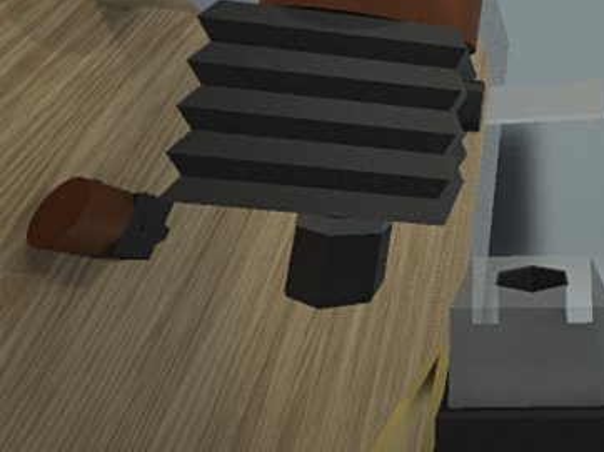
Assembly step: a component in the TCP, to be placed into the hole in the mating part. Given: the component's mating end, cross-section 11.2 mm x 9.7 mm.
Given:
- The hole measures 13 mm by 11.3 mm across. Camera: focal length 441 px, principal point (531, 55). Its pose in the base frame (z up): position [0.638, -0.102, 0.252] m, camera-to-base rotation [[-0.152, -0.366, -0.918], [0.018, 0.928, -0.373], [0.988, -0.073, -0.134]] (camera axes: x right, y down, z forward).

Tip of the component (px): (336, 290)
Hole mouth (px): (531, 277)
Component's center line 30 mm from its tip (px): (376, 43)
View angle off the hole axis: 72.4 degrees
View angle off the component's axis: 69.8 degrees
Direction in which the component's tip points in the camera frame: [-0.11, 0.98, -0.15]
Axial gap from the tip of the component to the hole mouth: 6.7 mm
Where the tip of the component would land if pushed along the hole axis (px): (332, 352)
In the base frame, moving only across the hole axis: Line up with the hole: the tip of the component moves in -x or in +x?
-x
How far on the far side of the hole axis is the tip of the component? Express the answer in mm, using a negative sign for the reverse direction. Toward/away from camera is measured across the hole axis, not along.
-20.8
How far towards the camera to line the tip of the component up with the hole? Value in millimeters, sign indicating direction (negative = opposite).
-20.8
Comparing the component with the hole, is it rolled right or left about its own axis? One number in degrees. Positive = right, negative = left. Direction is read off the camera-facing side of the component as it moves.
+5.0
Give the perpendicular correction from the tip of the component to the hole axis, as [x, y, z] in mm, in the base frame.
[-27.6, -5.3, 19.3]
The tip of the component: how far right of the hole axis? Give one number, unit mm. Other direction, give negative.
-27.1
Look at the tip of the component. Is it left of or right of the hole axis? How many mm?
Left, 27.1 mm
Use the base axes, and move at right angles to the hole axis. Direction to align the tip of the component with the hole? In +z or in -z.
+z
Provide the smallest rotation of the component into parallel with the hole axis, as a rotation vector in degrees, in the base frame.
[6, 1, 1]
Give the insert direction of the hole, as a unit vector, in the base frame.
[-0.22, 0.98, -0.04]
